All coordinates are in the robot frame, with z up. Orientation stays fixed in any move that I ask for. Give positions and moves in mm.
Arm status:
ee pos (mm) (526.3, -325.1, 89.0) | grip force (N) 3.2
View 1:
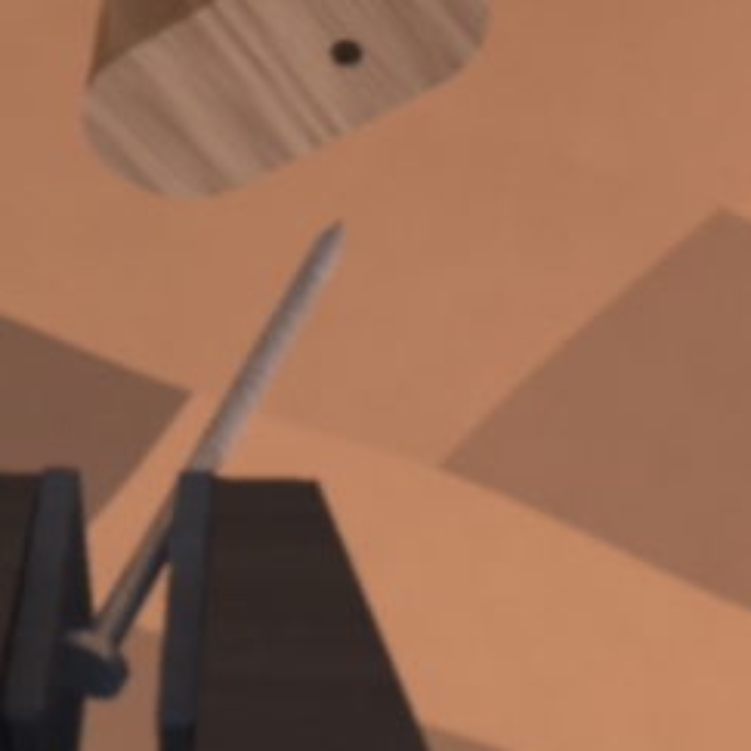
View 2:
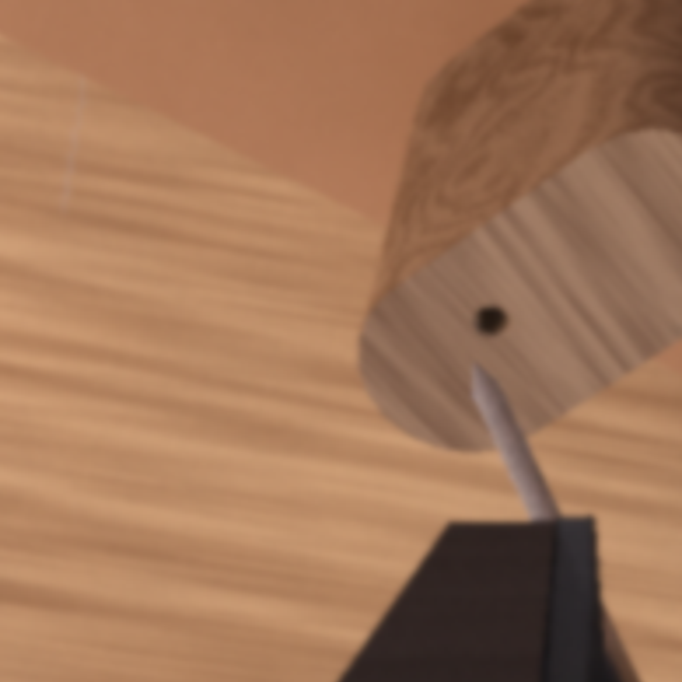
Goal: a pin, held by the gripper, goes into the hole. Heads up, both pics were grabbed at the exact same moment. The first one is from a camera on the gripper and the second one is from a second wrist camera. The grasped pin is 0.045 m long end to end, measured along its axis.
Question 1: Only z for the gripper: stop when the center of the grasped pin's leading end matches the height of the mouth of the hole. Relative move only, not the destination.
(0.0, 0.0, -14.7)
